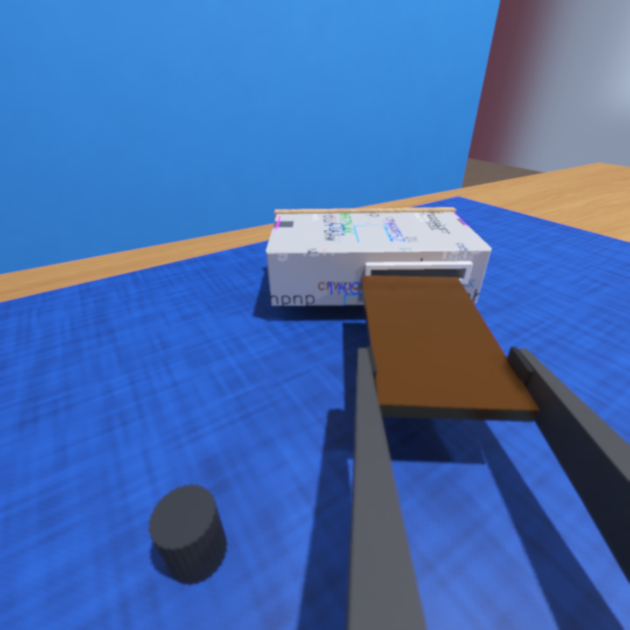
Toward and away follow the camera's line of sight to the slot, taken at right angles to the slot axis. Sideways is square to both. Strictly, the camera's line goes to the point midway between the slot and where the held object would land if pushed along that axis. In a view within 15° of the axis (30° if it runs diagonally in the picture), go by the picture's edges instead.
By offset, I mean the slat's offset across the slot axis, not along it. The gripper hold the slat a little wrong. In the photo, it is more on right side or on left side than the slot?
Left side

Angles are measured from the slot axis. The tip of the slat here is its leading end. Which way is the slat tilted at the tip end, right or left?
Right
